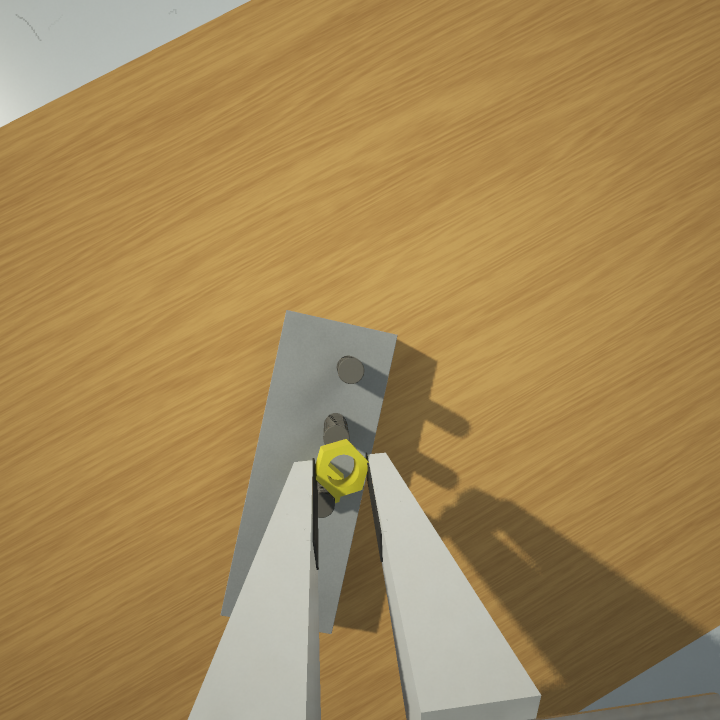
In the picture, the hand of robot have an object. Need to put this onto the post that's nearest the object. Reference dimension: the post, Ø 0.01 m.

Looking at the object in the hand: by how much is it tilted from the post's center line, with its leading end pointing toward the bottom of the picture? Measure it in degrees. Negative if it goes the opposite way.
+1
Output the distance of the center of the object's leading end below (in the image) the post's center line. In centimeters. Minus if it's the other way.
+0.75
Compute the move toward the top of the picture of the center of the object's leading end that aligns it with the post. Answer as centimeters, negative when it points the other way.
+0.75
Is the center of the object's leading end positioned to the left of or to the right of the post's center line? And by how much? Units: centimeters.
Right, 0.08 cm
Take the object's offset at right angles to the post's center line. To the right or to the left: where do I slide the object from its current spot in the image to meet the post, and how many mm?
To the left, 0.8 mm
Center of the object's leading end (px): (338, 464)
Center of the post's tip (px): (336, 438)
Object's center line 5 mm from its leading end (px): (341, 468)
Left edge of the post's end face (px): (323, 438)
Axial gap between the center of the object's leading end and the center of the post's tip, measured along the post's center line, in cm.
Can't tell exactly from nearly end-on: roughly 0.30 to 2.00 cm. A look from the side would settle it.
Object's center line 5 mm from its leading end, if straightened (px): (339, 468)
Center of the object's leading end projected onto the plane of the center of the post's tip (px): (338, 458)
